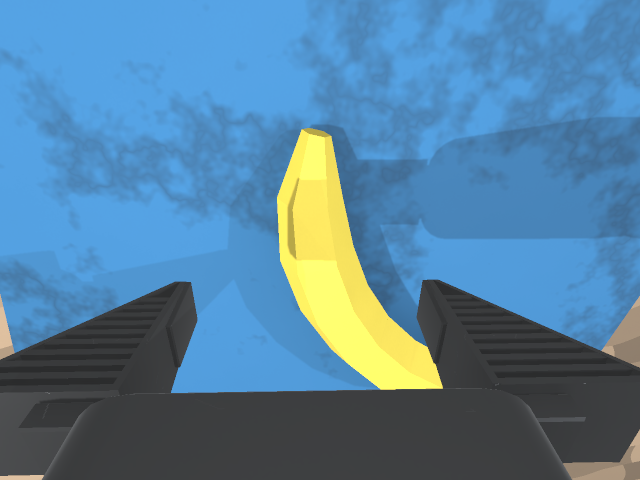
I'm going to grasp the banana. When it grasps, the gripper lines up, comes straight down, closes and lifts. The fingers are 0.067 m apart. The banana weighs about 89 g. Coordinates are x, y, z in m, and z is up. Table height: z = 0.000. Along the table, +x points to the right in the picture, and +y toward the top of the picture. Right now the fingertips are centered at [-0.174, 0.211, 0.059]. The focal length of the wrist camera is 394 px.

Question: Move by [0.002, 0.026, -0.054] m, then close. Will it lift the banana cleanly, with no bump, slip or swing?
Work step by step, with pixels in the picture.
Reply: Open fingertips: [223, 160] and [396, 161]
Their height above the table: 0.005 m
Way in: clear.
The fingers overlap it by 0.014 m from their tips.
Width at the pads: 0.021 m
Once gripped, the pads press on it about 15° from head-on.
Weight: about 89 g
Center of mass: [375, 321], 0.079 m horizontally from the middle of where it's gripped
The pads can hold that.
Answer: Yes.

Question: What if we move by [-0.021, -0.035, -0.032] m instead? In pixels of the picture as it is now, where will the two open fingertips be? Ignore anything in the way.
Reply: [175, 323] and [338, 321]
